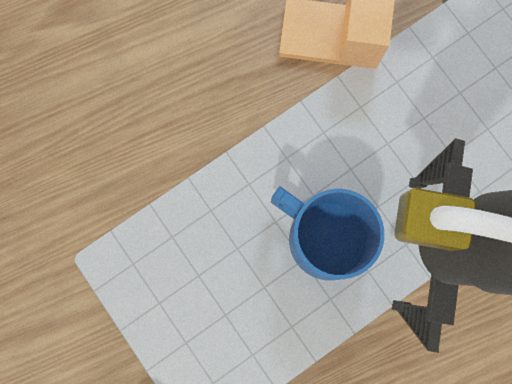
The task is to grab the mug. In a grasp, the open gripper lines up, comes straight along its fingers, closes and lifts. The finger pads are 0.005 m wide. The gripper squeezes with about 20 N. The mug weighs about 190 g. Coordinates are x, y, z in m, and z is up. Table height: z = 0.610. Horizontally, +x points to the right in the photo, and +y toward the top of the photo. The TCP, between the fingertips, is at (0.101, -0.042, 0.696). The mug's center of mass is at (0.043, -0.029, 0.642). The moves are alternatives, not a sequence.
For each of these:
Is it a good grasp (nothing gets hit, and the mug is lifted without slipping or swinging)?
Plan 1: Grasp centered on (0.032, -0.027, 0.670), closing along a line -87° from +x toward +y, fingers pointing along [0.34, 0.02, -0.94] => Yes
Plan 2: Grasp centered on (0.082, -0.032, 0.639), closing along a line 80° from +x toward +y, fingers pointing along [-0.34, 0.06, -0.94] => No
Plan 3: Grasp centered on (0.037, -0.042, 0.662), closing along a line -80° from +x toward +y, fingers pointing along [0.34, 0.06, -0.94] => Yes
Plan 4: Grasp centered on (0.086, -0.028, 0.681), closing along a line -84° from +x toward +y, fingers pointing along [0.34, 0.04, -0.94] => No
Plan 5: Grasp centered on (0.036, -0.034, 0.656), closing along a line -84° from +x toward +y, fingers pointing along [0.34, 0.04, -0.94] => Yes
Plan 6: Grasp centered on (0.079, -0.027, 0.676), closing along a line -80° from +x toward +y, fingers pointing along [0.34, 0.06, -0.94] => No
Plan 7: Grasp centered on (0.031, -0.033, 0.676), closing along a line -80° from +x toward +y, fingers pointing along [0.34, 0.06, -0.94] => Yes
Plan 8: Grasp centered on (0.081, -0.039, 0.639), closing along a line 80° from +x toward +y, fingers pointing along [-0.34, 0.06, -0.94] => No
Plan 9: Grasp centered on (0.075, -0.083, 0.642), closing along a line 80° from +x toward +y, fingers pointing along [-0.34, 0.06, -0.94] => No
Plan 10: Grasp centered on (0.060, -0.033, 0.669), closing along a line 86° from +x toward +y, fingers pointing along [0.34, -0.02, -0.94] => Yes
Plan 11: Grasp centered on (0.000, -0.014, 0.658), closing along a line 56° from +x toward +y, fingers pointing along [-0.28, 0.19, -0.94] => Yes
